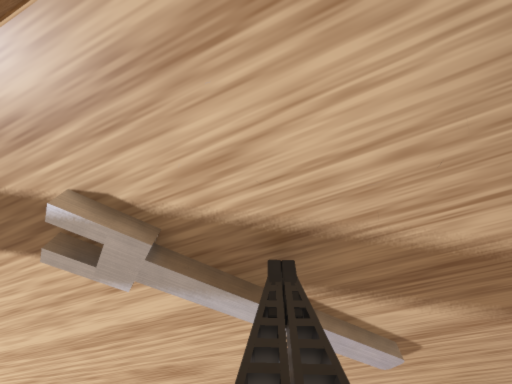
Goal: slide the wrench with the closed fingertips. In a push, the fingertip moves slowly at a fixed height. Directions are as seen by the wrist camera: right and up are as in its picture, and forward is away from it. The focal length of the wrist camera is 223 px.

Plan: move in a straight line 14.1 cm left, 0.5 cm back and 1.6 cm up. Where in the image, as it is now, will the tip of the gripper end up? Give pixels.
(45, 241)

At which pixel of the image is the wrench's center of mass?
(243, 300)

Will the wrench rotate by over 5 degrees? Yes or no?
Yes
